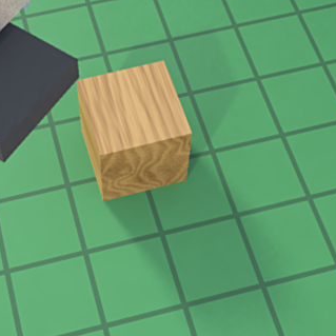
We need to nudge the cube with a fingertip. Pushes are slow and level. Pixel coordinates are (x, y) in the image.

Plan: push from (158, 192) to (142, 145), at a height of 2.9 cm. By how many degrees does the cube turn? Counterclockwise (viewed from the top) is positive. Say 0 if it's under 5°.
0

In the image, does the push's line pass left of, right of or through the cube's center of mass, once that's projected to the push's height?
Through it

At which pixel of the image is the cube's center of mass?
(133, 132)

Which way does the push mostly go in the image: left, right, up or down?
up
